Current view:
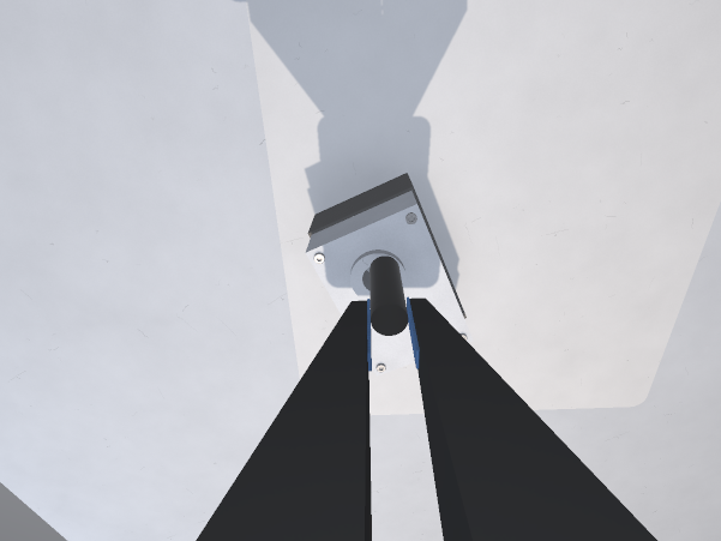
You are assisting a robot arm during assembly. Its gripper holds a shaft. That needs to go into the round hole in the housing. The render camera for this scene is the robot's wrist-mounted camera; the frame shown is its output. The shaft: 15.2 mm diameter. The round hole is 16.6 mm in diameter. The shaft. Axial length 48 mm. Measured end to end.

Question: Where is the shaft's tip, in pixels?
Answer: (384, 269)

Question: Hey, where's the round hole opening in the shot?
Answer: (378, 279)

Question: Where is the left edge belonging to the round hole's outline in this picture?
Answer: (362, 280)

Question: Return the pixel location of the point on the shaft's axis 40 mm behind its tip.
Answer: (388, 310)

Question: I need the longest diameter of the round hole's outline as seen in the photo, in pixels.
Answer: 32 px

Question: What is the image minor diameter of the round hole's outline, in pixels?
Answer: 28 px

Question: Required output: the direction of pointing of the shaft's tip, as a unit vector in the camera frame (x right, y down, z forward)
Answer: [-0.02, -0.45, 0.89]

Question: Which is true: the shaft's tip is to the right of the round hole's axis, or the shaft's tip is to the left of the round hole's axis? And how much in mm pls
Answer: Right, 4 mm

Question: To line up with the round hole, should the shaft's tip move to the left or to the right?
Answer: Left

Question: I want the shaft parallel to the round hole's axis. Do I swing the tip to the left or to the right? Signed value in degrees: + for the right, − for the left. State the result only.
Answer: 0

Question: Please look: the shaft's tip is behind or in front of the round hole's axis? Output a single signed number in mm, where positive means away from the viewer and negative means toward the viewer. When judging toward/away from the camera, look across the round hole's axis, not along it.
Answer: -7

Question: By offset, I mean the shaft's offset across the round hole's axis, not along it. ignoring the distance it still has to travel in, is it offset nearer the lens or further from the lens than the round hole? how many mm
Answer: nearer the lens, 7 mm
